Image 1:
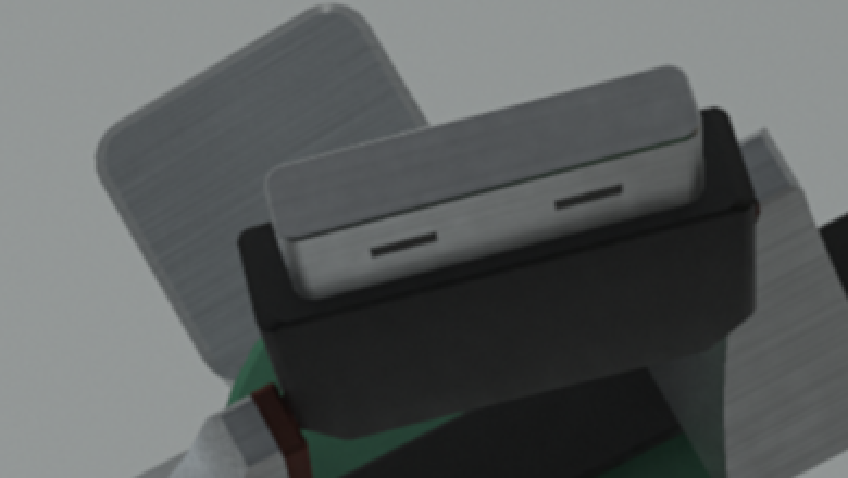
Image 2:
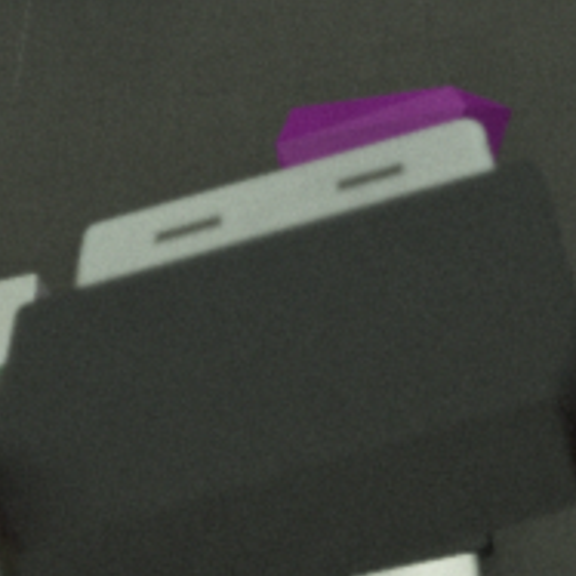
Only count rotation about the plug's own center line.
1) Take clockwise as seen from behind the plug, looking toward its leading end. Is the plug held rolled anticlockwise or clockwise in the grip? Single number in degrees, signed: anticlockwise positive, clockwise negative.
15
